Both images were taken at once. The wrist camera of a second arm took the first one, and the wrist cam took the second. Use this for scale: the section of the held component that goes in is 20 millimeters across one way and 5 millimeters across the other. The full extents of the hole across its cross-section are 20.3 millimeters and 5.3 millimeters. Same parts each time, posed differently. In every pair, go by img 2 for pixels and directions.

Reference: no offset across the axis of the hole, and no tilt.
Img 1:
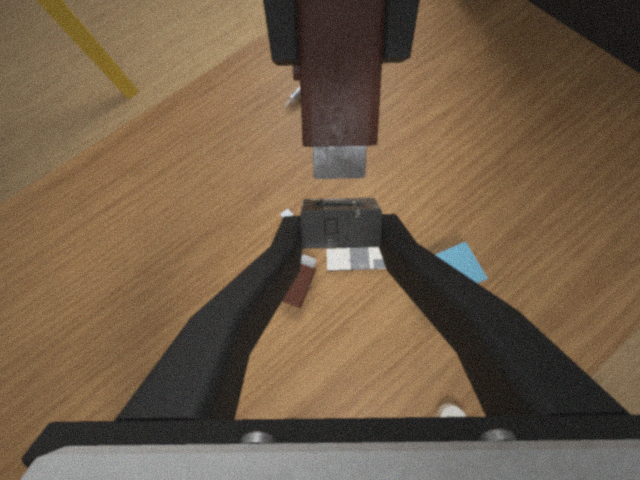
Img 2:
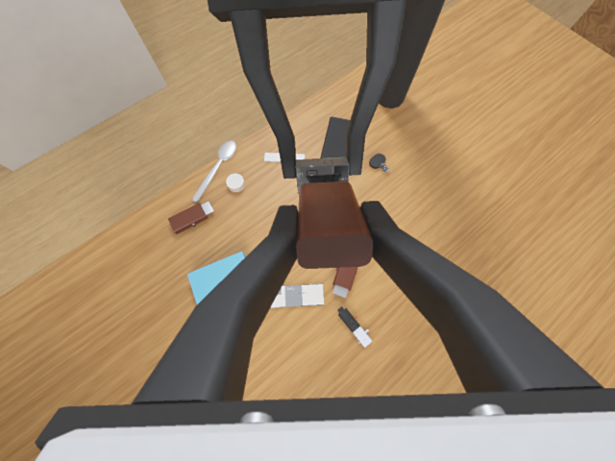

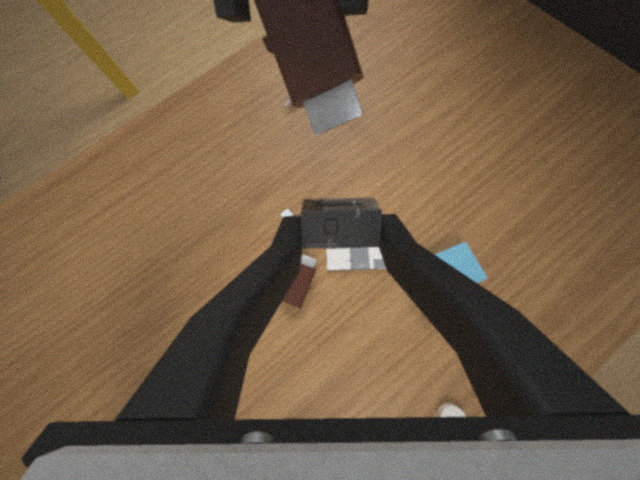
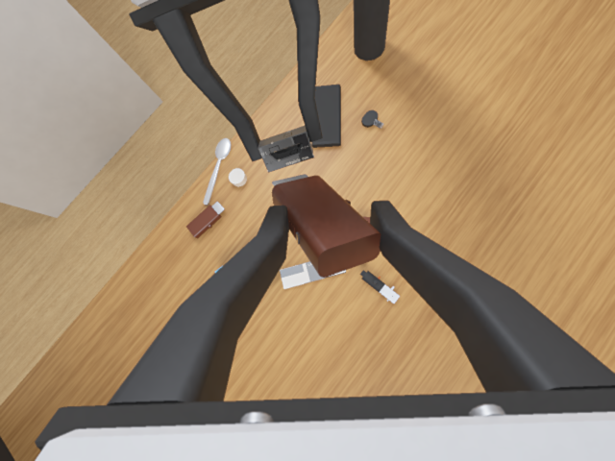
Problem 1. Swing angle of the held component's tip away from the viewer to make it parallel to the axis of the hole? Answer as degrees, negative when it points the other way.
+1.2

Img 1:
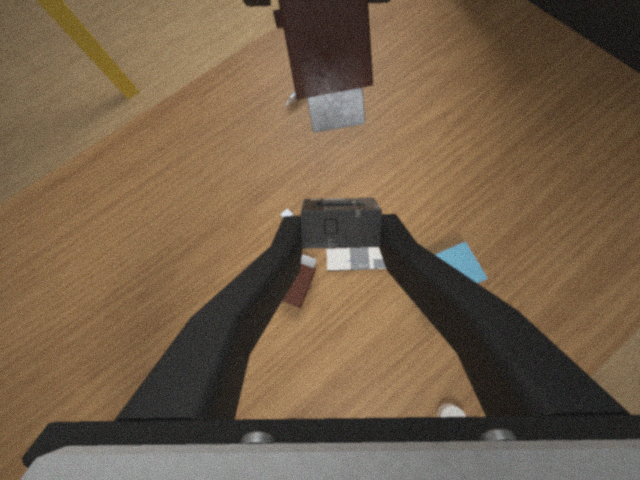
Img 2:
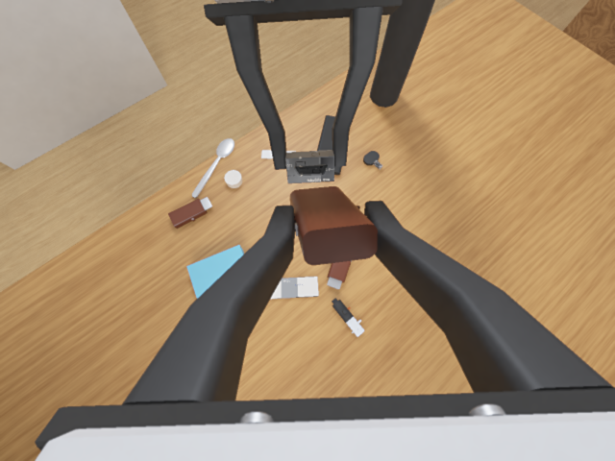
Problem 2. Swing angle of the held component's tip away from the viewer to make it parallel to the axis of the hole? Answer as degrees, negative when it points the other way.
-6.1

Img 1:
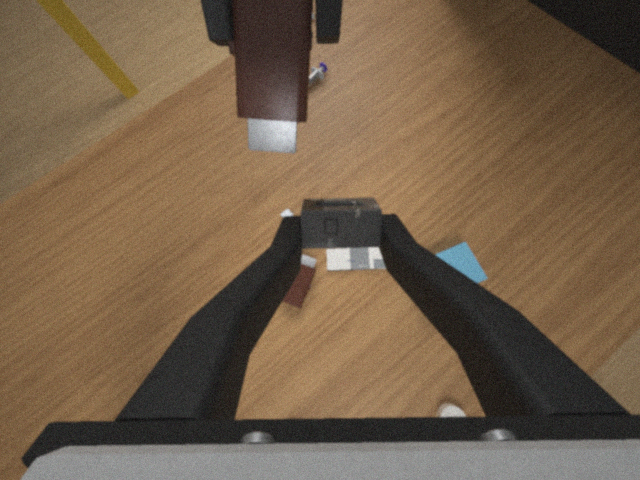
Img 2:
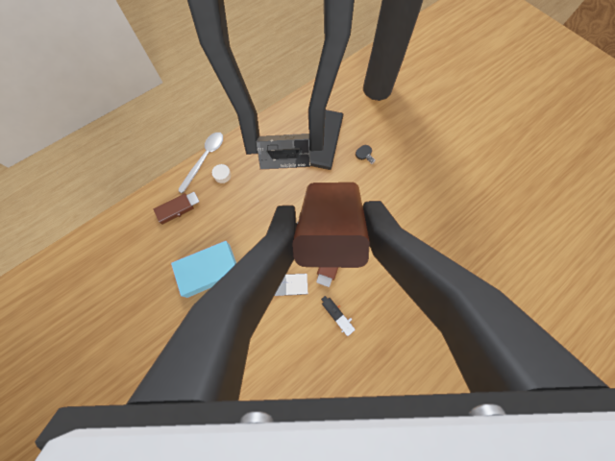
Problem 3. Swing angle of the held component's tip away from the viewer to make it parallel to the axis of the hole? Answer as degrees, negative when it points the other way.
-0.3
